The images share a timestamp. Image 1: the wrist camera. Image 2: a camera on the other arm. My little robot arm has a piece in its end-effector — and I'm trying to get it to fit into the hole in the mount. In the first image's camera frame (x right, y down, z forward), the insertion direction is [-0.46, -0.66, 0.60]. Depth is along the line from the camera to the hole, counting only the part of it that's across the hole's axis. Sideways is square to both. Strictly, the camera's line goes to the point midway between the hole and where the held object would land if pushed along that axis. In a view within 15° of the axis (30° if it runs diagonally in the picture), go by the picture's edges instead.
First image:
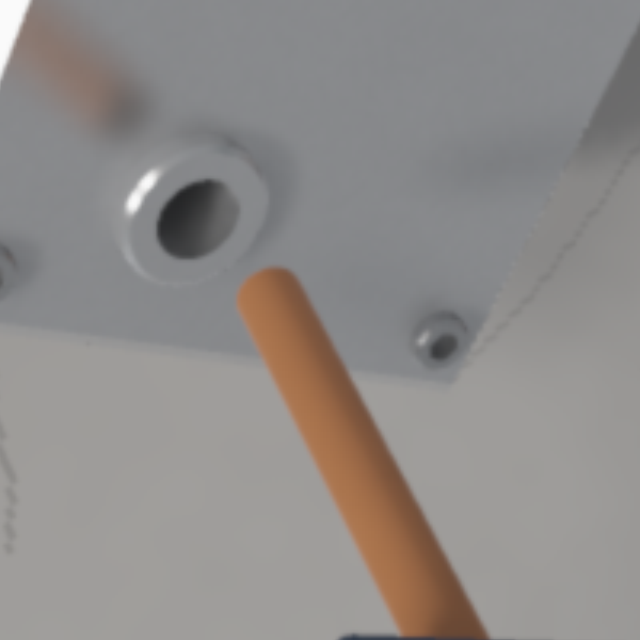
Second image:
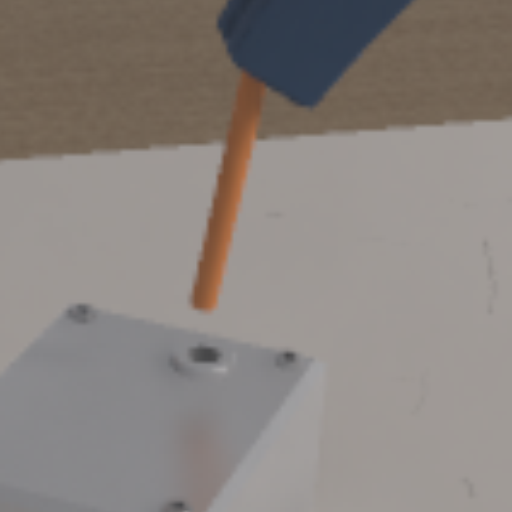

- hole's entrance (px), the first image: (198, 220)
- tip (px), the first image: (267, 293)
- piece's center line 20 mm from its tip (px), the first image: (368, 488)
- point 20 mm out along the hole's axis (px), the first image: (335, 394)
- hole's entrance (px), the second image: (203, 354)
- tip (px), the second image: (202, 306)
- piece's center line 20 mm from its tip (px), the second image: (227, 195)
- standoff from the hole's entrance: 9.2 mm
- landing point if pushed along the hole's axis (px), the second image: (199, 354)
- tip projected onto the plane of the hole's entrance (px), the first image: (207, 217)

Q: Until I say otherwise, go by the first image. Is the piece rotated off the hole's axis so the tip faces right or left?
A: right

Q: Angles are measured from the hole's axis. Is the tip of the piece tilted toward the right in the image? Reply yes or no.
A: yes

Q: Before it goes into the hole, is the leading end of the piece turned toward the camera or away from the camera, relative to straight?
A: away

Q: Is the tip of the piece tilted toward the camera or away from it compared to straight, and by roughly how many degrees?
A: Away from the camera, 5°

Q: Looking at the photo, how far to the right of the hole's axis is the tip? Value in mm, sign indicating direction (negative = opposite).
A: +0.6

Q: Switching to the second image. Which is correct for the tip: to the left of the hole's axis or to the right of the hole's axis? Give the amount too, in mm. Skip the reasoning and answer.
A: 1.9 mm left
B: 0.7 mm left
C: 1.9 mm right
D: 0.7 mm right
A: B
